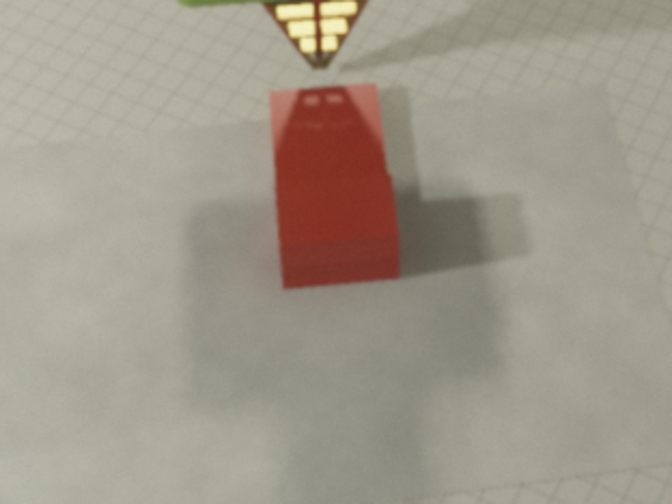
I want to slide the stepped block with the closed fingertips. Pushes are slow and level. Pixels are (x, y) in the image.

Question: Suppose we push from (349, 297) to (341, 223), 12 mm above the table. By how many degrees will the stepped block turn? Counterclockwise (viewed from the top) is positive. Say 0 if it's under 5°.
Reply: 0

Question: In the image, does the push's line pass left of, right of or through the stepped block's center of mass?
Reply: Through it
